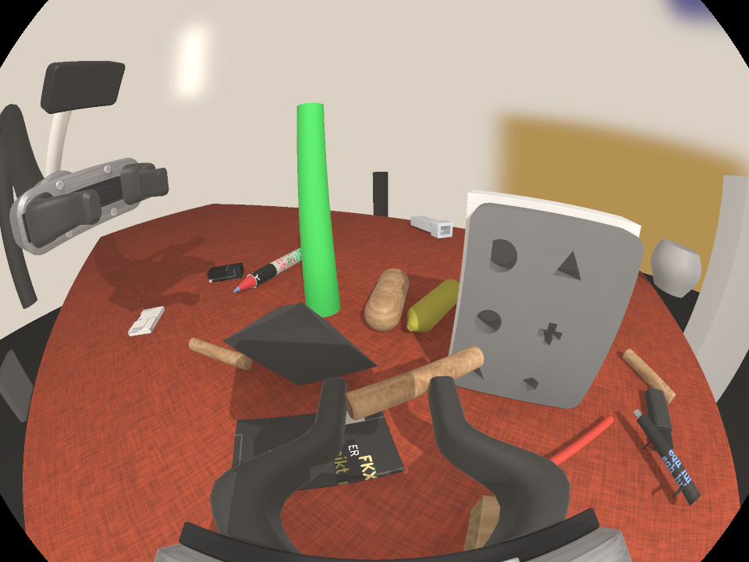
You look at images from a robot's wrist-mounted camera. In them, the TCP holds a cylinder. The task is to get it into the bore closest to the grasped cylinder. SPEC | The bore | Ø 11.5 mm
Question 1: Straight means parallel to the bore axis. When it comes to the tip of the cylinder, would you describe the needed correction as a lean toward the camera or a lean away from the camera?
Toward
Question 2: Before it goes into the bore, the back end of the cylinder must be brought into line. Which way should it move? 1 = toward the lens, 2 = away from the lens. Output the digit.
2
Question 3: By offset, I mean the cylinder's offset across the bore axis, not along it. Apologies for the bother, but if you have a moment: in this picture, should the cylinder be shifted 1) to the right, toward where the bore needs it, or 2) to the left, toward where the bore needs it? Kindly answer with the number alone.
1
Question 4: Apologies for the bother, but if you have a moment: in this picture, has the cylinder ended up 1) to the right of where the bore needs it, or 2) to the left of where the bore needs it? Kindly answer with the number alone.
2
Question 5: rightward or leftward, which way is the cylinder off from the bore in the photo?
leftward
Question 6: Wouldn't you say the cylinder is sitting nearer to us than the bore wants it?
No
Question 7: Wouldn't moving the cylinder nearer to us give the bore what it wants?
Yes
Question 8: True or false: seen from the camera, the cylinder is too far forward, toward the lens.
False
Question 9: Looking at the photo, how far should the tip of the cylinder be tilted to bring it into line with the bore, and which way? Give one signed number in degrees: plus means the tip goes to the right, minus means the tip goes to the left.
-36°
